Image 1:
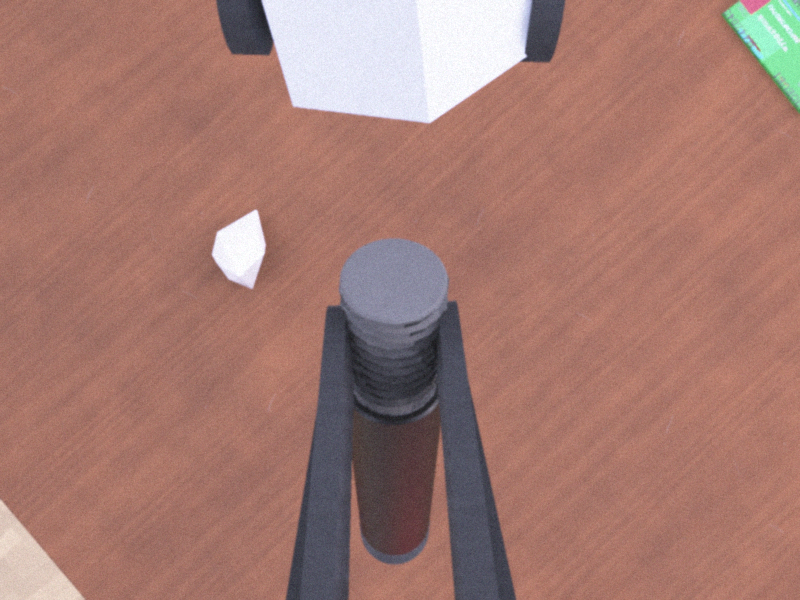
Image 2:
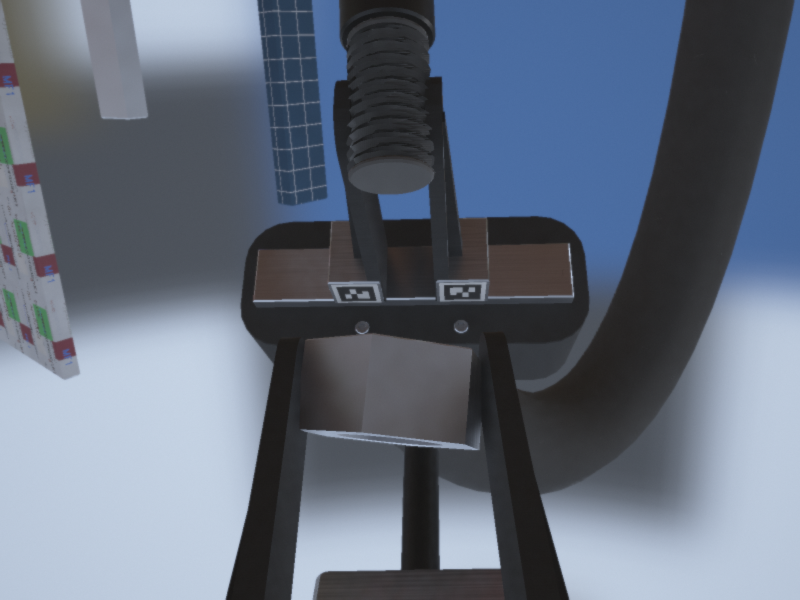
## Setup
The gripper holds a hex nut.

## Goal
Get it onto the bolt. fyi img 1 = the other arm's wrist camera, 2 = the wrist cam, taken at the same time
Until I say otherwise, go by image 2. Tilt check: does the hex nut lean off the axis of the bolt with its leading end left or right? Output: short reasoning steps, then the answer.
Leading end at x=398, y=352
10 mm back along its center line: x=393, y=403
If it were straight, that would be at x=399, y=403
The difference has a component of 6.5 px left
At about 5.16 px/mm, that's 6.5 / 5.16 = 1.3 mm
Its tail end leans asin(1.3 / 10) = 7° that way, so its leading end points right
Answer: Right

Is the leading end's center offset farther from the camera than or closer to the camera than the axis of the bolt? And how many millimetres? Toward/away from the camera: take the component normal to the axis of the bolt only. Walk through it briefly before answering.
Image 2: leading end at x=398, y=352, bolt at x=391, y=179
Image 1: leading end at x=400, y=41, bolt at x=393, y=277
Let g be the gap along the axis, d the offset away from image 2's camera, and s the offset to the right in image 2
s ≈ 0.5 mm
In image 2 it looks 33.7 mm out along the axis: 0.92 g + 0.39 d = 33.7
In image 1 it looks 32.5 mm out along the axis: 0.62 g - 0.79 d - 0.04 s = 32.5
Solving: g = 40.6 mm, d = -9.3 mm
Answer: Closer, 9.3 mm
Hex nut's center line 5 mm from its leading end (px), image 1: x=395, y=8
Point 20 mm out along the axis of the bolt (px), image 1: x=393, y=197
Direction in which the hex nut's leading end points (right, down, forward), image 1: [0.12, 0.60, 0.79]
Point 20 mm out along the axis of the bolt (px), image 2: x=393, y=265
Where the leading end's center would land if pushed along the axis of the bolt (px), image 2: x=393, y=161
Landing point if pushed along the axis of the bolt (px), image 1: x=399, y=236

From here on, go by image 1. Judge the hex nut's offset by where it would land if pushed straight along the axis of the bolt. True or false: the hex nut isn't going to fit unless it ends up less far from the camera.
True
